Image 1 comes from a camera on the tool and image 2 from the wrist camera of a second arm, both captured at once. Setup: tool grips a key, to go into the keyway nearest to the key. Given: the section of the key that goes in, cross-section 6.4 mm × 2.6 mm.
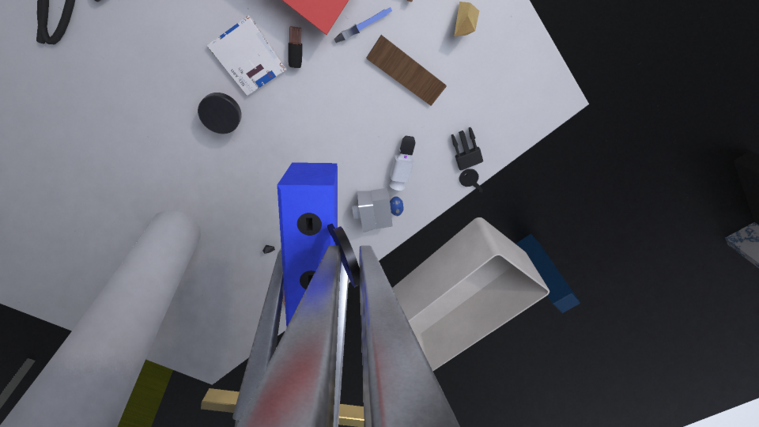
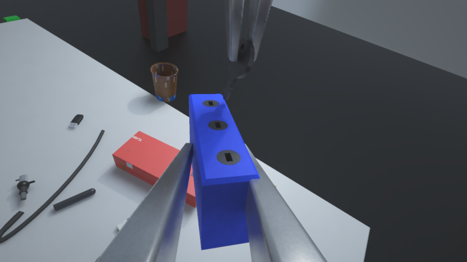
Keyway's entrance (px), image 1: (309, 224)
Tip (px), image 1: (330, 227)
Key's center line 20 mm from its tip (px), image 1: (340, 244)
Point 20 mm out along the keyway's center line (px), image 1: (304, 241)
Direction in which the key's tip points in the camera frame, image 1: [-0.33, -0.36, 0.87]
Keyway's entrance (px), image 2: (210, 103)
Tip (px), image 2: (225, 99)
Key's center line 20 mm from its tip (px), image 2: (234, 74)
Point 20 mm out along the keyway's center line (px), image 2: (211, 77)
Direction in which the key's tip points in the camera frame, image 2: [-0.34, 0.82, 0.46]
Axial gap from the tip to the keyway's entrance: 3.0 mm
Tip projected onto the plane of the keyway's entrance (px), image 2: (224, 103)
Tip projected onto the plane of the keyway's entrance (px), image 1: (330, 225)

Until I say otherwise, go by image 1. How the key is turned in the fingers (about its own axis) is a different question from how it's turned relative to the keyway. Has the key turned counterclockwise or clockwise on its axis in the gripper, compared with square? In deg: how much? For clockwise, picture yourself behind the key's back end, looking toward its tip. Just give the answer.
Counterclockwise, 16°

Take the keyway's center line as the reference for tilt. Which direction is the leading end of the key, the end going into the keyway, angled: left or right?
left

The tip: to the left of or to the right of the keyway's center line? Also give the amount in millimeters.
Right, 10.4 mm

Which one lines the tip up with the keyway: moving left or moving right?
Left

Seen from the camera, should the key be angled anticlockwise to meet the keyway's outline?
No

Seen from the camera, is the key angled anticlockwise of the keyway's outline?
Yes
